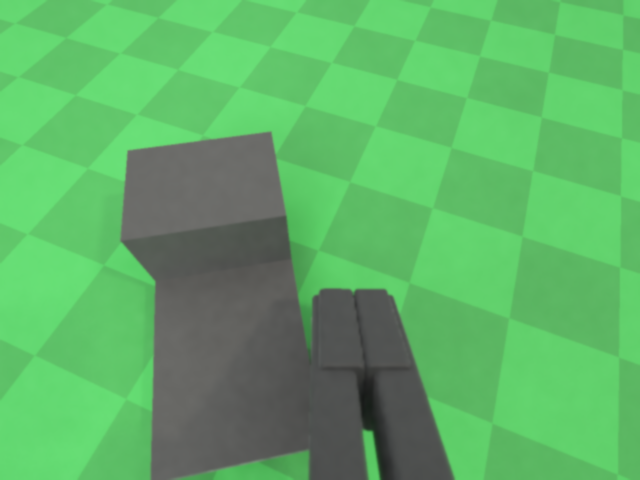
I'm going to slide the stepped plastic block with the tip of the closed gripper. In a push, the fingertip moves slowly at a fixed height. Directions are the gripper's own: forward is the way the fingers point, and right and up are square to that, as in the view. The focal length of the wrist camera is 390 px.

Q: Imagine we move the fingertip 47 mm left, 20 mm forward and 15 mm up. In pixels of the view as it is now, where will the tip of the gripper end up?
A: [198, 241]

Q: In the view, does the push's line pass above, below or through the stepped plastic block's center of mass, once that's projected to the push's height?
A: Through it

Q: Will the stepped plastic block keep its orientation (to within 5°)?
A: Yes

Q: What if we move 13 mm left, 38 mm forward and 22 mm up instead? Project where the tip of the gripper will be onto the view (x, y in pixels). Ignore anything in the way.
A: [308, 201]

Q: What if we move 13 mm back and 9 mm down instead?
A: [353, 374]

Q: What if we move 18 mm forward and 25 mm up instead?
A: [350, 211]

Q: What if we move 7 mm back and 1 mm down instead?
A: [354, 336]
